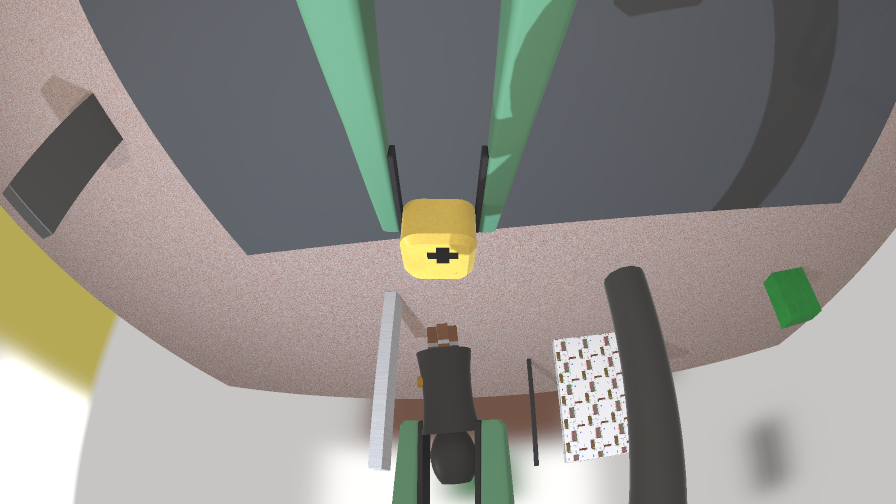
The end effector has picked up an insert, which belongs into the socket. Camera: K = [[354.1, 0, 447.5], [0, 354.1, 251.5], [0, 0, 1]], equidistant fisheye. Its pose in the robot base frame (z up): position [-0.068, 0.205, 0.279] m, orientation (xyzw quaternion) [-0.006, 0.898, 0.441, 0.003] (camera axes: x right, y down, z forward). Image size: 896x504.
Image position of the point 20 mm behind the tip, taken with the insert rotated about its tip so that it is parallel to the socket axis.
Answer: (440, 393)
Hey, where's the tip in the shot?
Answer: (441, 327)
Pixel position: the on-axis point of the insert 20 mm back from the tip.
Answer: (447, 393)
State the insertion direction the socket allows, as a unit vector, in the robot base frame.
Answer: [0.01, -0.11, -0.99]
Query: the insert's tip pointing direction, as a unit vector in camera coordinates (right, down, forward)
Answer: [-0.09, -0.88, 0.47]
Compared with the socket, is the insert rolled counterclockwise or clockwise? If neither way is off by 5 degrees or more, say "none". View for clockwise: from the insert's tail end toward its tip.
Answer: none
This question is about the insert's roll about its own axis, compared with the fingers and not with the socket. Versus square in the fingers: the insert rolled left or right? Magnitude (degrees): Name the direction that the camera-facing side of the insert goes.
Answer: 25 degrees right
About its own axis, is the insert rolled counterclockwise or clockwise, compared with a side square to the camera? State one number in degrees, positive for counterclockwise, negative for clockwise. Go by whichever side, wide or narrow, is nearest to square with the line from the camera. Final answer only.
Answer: -3
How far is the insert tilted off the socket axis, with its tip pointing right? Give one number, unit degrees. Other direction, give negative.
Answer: -5
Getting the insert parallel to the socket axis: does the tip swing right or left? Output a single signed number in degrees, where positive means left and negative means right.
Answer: -5
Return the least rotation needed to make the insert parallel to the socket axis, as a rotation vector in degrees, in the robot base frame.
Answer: [3, 5, -1]
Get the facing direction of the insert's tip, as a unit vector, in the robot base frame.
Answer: [0.11, -0.16, -0.98]
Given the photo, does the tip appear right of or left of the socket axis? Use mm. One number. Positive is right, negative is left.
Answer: -0.3
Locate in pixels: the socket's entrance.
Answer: (442, 255)
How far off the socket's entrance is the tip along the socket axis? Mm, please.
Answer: 22.9 mm
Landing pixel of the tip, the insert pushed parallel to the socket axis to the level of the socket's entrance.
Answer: (442, 261)
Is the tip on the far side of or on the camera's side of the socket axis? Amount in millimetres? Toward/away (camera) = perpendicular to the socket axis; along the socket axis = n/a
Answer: 3.7 mm to the far side
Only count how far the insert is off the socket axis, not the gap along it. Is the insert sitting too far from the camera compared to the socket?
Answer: Yes
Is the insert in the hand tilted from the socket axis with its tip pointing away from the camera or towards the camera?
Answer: towards
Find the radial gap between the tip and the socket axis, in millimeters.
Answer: 3.7
